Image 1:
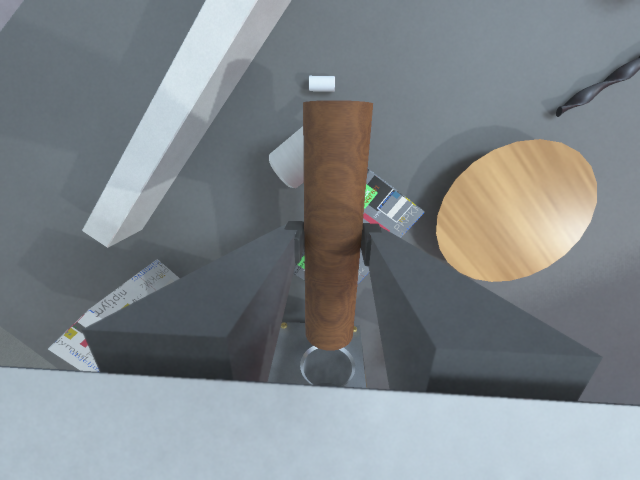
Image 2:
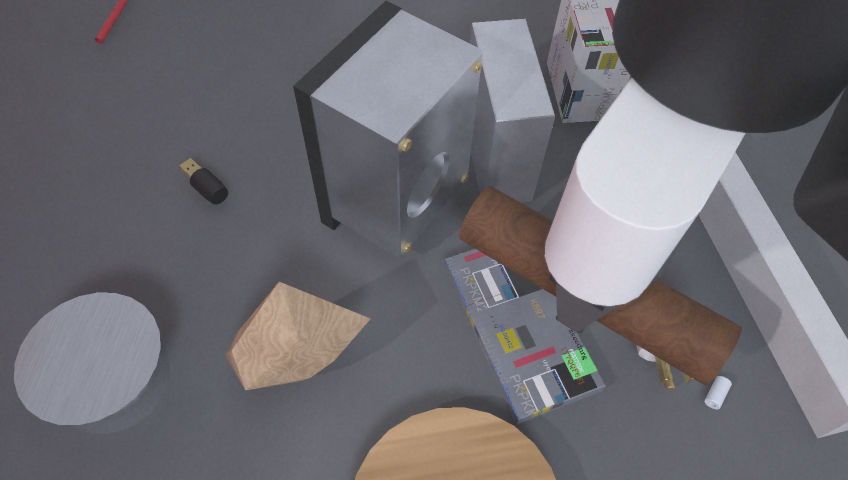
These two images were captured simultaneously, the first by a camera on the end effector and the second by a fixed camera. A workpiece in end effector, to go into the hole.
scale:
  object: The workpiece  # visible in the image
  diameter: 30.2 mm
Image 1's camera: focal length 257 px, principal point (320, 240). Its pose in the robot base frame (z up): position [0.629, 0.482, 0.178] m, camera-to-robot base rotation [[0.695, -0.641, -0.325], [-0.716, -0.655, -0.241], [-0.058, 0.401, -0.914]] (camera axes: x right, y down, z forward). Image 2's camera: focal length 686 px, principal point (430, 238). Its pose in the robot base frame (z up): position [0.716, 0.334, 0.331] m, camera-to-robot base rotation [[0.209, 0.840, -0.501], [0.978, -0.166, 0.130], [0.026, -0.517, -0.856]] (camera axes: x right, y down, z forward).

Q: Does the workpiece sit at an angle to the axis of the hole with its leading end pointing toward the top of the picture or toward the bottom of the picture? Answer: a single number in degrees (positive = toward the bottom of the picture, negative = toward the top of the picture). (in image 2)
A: 0
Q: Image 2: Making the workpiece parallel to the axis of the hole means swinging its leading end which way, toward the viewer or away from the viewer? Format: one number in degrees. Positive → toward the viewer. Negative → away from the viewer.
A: 0
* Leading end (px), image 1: (329, 331)
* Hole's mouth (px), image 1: (327, 364)
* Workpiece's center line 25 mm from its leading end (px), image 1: (330, 299)
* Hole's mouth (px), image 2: (428, 185)
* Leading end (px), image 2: (476, 213)
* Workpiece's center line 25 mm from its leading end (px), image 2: (520, 238)
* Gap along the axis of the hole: 2.84 cm
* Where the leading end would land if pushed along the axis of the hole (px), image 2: (428, 185)
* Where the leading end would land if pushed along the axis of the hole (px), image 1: (328, 364)
